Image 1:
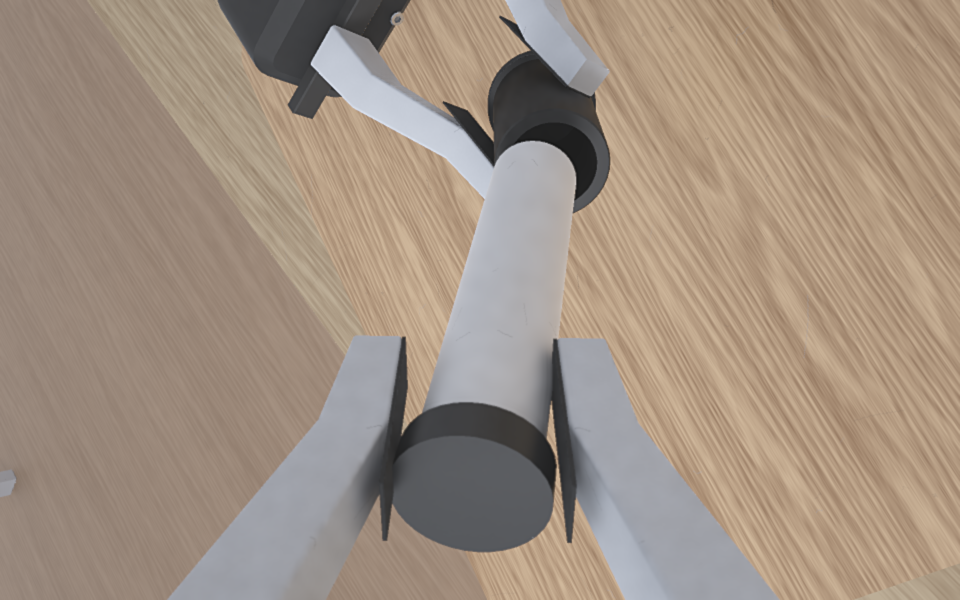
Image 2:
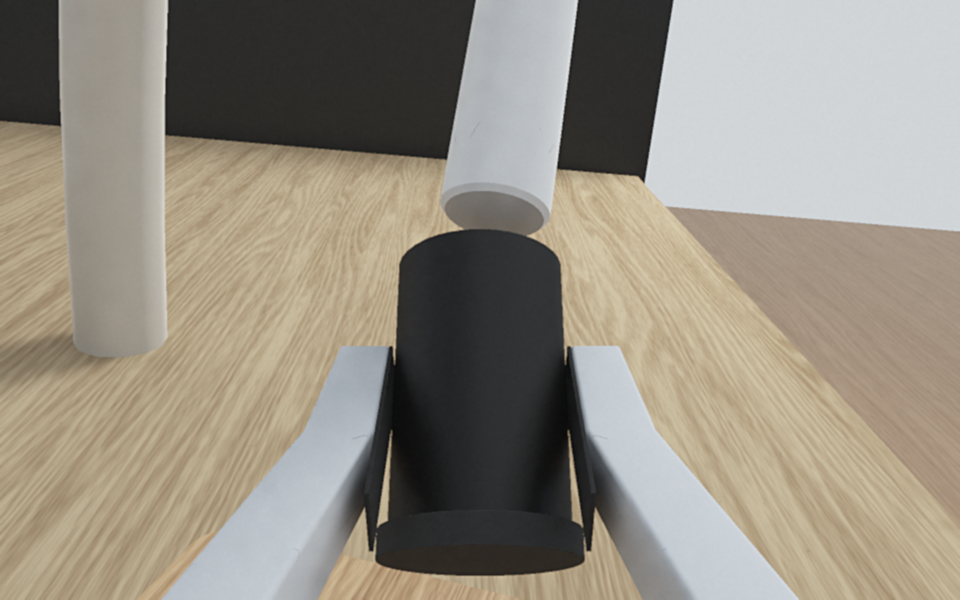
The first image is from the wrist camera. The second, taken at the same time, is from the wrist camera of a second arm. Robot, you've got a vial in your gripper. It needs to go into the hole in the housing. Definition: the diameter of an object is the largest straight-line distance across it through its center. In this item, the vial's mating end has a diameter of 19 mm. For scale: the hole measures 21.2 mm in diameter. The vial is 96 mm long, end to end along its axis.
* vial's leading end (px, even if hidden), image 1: (534,177)
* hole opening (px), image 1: (552,165)
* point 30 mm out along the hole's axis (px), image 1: (562,219)
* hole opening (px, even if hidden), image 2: (480,268)
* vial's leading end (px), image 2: (494,215)
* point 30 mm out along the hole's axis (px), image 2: (480,124)
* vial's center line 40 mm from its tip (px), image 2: (523,26)
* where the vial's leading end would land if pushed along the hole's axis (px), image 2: (494,257)
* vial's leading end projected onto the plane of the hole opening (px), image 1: (532,164)
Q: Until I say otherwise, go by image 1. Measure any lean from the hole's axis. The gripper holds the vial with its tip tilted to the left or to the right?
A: The tip is tilted to the right.
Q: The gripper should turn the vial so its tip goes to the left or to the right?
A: So the tip goes to the left.
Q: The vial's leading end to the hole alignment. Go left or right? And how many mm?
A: right, 5 mm
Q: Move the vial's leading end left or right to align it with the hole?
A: right
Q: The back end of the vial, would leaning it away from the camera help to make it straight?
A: No
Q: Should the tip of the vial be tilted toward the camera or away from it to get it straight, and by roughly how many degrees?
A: Away from the camera, 3.0°
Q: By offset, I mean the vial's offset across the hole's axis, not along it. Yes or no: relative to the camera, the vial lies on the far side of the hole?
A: No
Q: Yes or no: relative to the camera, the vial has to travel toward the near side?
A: No
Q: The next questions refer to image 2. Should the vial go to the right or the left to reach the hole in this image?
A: The left
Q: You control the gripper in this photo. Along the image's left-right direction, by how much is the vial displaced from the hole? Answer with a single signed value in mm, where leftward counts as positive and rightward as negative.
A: -2 mm
